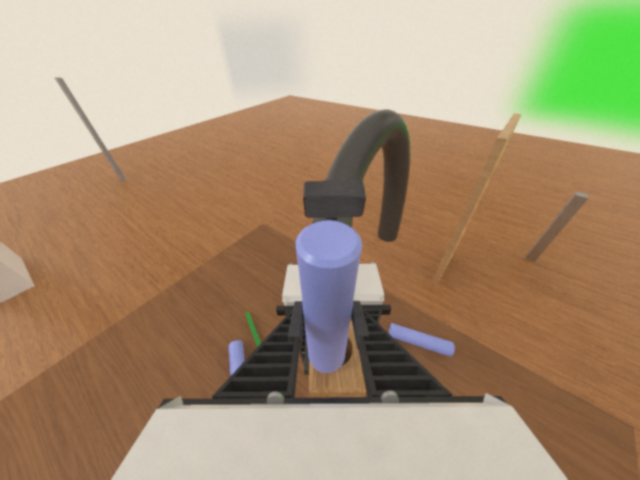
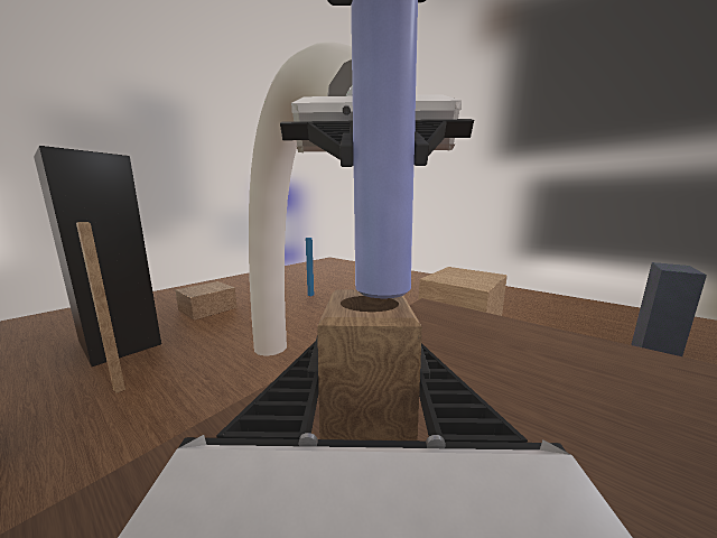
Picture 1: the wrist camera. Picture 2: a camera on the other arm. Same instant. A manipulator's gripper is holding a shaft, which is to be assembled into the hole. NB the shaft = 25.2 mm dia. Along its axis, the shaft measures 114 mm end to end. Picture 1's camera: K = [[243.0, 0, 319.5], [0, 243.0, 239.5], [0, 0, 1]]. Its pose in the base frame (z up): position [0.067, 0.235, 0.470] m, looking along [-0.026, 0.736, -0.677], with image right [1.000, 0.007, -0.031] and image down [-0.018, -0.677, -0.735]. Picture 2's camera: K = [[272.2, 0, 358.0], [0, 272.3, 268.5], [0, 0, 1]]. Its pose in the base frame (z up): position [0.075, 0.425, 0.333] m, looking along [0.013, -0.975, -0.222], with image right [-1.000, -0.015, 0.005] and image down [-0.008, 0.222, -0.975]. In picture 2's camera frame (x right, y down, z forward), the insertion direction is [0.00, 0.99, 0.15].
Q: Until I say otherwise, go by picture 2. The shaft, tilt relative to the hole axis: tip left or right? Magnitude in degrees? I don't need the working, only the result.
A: right, 1 degree
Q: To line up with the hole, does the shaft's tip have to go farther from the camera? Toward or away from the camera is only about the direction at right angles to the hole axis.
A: no
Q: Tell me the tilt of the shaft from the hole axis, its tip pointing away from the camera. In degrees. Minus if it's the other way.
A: 2
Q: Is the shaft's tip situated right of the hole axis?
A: yes
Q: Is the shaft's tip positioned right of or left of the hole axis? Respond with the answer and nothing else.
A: right
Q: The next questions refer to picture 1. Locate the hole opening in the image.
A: (335, 347)
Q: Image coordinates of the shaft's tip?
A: (326, 354)
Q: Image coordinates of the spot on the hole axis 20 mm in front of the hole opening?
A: (335, 337)
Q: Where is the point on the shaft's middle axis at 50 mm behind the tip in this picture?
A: (327, 320)
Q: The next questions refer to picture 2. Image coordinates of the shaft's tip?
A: (382, 291)
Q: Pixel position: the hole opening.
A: (369, 302)
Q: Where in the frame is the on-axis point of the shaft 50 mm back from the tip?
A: (383, 177)
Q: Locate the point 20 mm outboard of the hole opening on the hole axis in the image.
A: (370, 257)
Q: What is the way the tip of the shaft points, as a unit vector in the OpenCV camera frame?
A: [0.01, 0.98, 0.19]
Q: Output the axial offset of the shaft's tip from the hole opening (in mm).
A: 3.7 mm
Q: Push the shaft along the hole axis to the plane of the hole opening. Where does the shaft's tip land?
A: (382, 299)
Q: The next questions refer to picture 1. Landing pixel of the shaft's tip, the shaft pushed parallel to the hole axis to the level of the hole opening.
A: (326, 356)
